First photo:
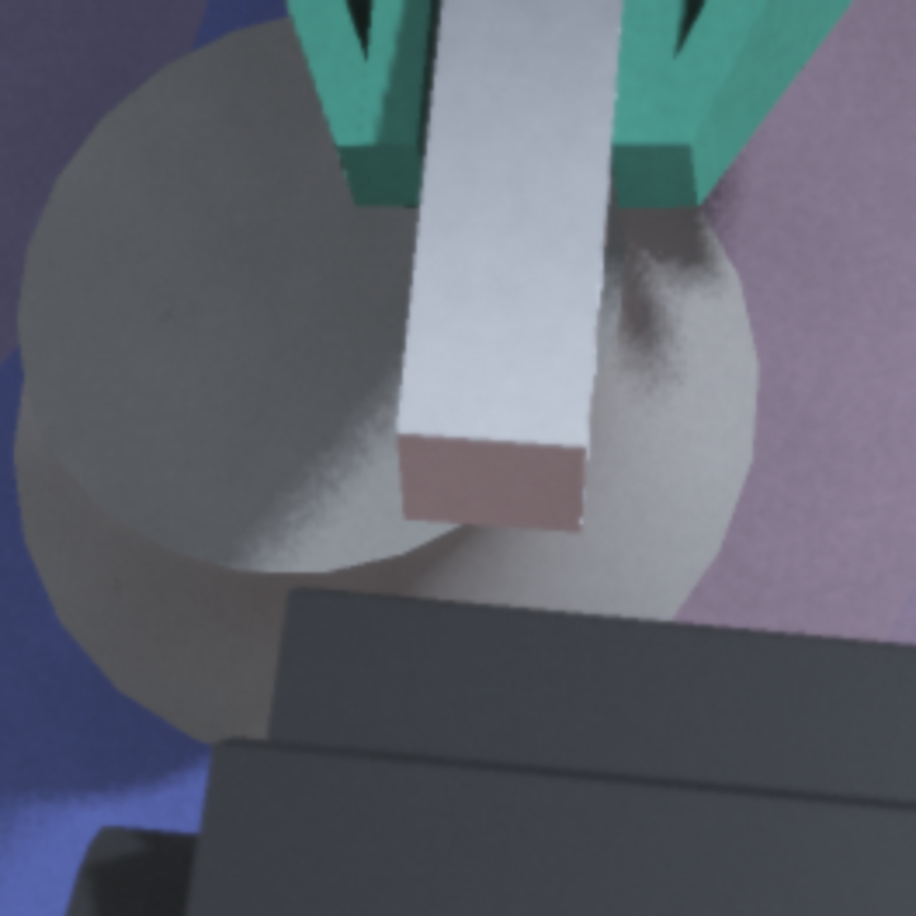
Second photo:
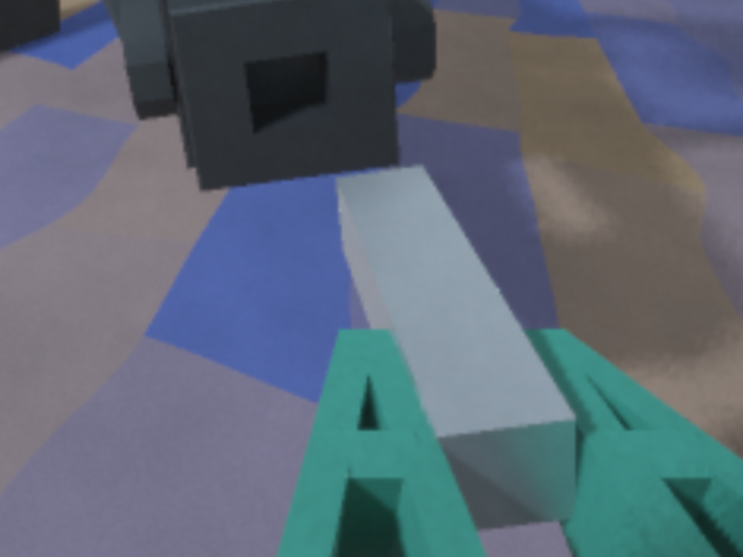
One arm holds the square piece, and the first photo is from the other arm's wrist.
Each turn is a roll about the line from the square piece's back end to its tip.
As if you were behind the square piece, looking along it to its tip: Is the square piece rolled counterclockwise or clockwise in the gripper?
counterclockwise

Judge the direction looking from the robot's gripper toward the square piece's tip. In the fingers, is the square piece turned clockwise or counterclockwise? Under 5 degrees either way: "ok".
counterclockwise
